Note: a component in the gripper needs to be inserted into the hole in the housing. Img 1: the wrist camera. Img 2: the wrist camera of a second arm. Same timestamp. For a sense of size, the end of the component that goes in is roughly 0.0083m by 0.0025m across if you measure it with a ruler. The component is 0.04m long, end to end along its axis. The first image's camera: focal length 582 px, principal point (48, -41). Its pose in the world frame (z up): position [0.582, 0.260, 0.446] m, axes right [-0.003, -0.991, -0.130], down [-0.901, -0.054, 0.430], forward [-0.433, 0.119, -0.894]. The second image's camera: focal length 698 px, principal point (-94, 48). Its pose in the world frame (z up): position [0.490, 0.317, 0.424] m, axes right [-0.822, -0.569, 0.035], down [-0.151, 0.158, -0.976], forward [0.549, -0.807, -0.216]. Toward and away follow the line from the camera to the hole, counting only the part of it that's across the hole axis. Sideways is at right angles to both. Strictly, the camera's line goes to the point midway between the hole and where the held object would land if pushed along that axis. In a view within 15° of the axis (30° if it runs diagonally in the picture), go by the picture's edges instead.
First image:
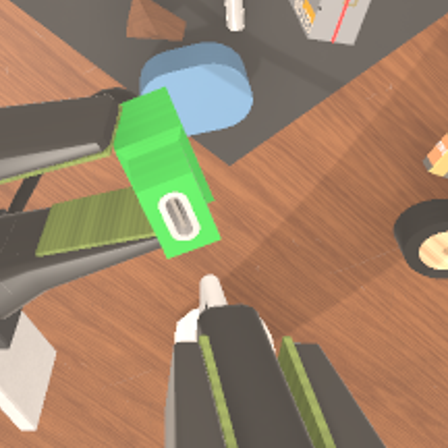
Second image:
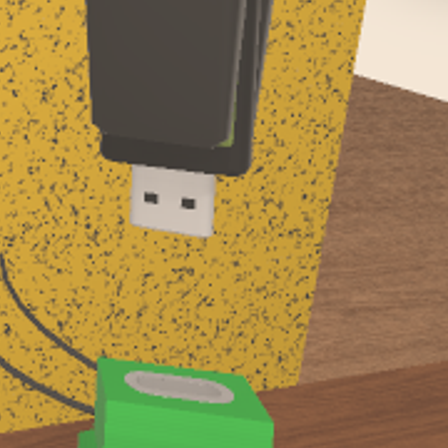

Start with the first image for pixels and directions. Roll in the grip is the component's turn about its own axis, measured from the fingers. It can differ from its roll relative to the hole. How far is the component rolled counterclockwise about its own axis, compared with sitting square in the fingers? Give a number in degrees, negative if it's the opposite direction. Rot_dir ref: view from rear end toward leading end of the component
5
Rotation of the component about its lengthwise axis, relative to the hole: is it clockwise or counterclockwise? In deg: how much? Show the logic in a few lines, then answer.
Across its leading end, its midline runs from (199, 296) to (217, 295)
Matched to the hole, that would run from (199, 299) to (216, 293)
So it's rolled about 20° clockwise
Answer: clockwise, 20°
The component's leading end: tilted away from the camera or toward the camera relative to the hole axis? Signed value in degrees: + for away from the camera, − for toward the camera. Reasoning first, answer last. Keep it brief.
Leading end at (208, 296)
10 mm back along its center line: (232, 367)
If it were straight, that would be at (232, 368)
The difference has a component of 0.3 px toward the camera
At about 5.58 px/mm, that's 0.3 / 5.58 = 0.1 mm
Its rear end leans asin(0.1 / 10) = 1° that way, so its leading end points away from the camera
Answer: 1
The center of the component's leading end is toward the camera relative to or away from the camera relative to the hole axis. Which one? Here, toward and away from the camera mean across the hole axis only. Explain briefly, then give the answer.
The first image: leading end at (208, 296), hole at (179, 216)
The second image: leading end at (169, 230), hole at (178, 387)
Let g be the gap along the axis, d the offset away from the first image's camera, and s the offset to the right in the first image
s ≈ 0.3 mm
In the first image it looks 10.5 mm out along the axis: 0.72 g + 0.7 d = 10.5
In the second image it looks -1.7 mm across the axis (right is positive): 0.99 d - 0.13 s = -1.7
Solving: g = 16.2 mm, d = -1.7 mm
Answer: toward
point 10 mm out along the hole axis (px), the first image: (196, 267)
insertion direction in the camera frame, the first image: [-0.04, -0.34, 0.94]
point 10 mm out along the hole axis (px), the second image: (183, 292)
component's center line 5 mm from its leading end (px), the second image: (172, 182)
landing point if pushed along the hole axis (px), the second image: (161, 382)
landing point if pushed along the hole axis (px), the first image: (178, 208)
